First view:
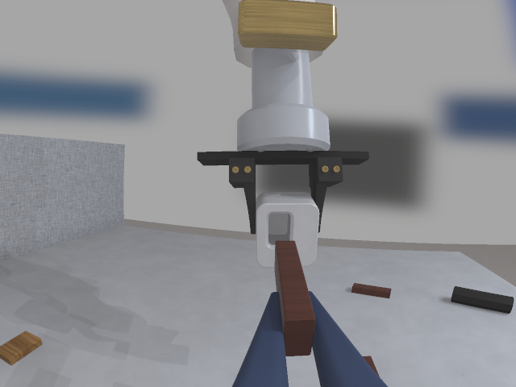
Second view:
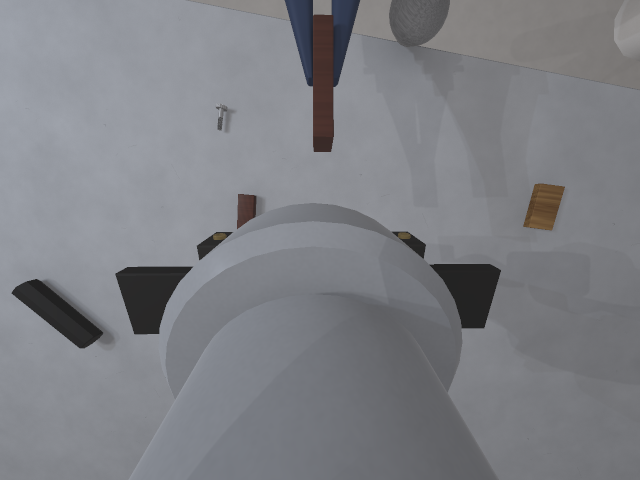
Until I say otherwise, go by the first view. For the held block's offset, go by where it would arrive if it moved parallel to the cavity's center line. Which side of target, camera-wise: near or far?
Near.
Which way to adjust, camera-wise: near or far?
Far.
